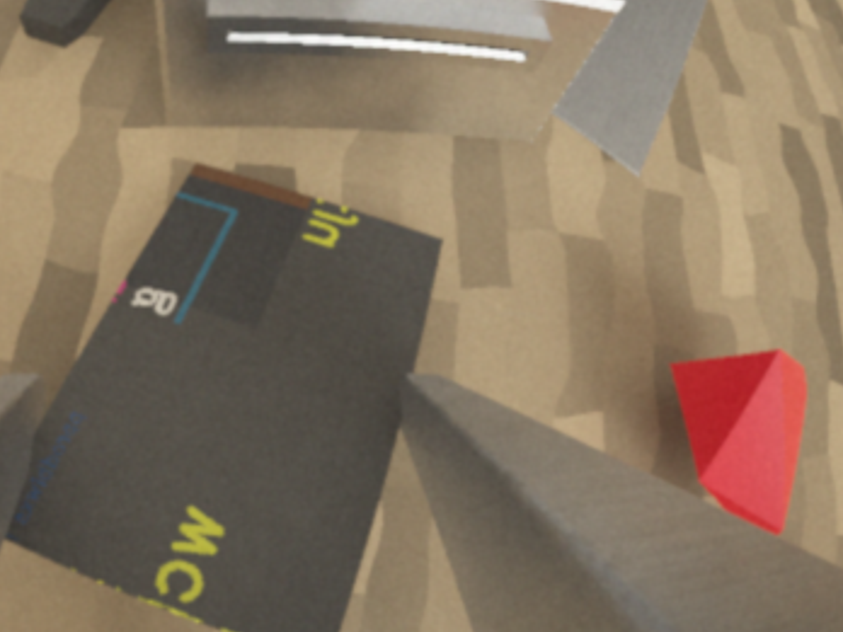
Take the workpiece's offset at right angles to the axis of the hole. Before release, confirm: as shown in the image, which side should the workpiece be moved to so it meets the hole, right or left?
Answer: Right
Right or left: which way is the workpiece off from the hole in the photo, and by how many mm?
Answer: Left, 16.2 mm
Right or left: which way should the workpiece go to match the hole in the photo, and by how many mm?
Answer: Right, 16.2 mm
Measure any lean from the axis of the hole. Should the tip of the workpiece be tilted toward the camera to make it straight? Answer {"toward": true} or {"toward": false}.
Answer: {"toward": true}
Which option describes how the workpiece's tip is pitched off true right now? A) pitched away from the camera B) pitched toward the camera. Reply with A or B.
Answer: A
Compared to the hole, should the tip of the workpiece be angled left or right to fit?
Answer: Left.
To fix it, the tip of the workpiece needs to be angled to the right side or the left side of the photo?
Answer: It needs to be angled to the left side.
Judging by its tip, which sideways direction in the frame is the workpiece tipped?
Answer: Right
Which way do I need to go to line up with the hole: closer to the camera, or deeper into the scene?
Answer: Closer to the camera.
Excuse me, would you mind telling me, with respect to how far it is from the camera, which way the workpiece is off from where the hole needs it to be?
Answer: Too far from the camera
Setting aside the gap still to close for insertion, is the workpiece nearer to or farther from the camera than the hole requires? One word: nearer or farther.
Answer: farther
